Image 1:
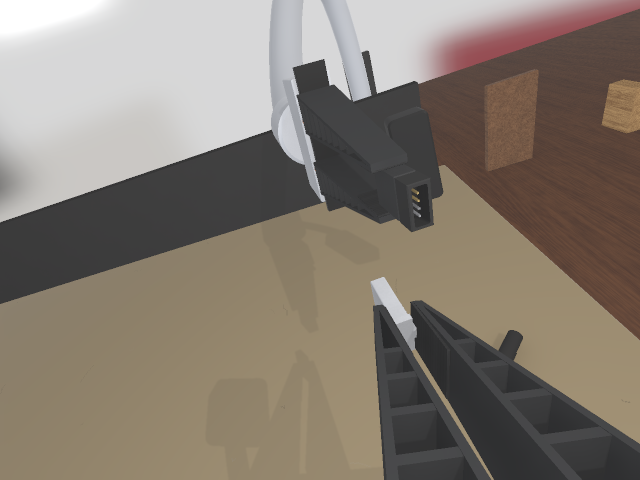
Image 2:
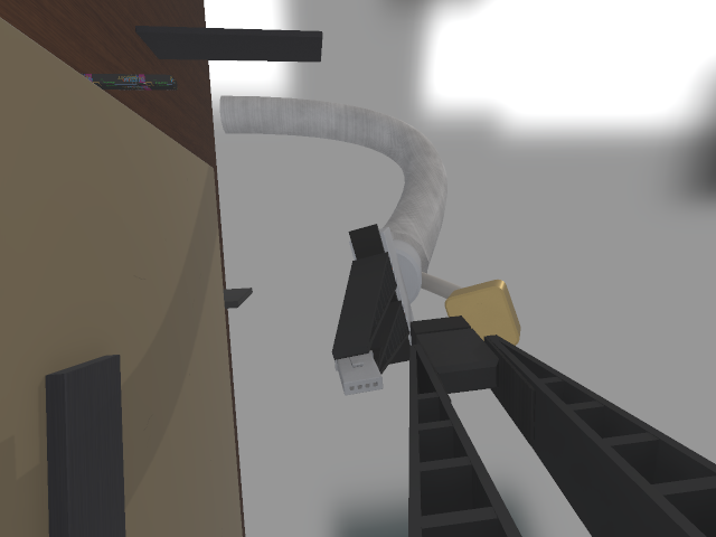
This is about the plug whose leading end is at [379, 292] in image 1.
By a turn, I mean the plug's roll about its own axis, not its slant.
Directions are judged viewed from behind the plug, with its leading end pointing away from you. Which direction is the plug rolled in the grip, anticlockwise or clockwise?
Anticlockwise
